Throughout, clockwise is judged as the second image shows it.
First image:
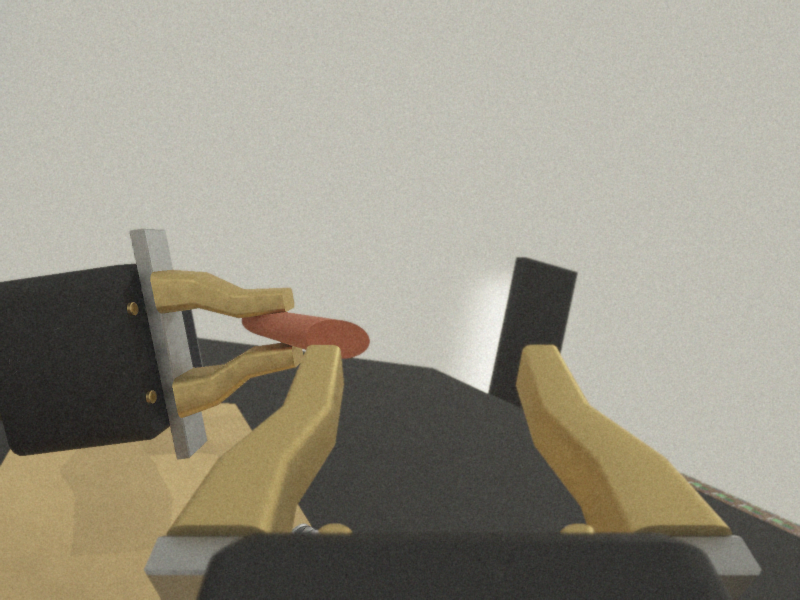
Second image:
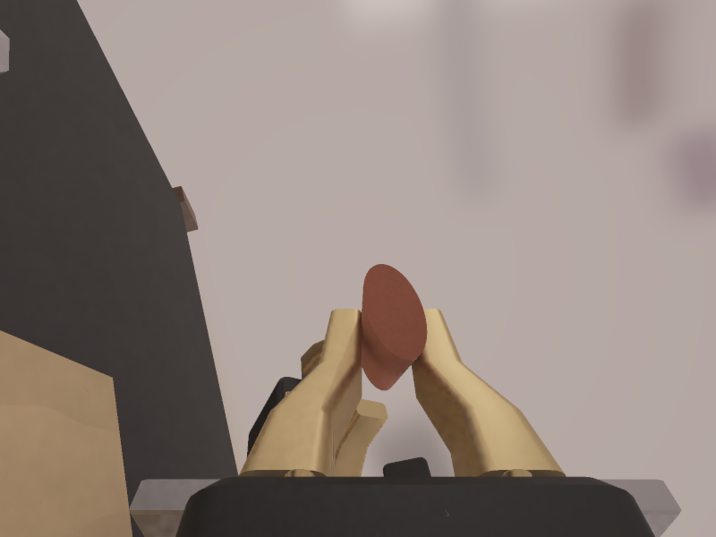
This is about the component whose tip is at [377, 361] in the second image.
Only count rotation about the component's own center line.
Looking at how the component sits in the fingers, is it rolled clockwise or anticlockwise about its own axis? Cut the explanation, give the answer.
Anticlockwise
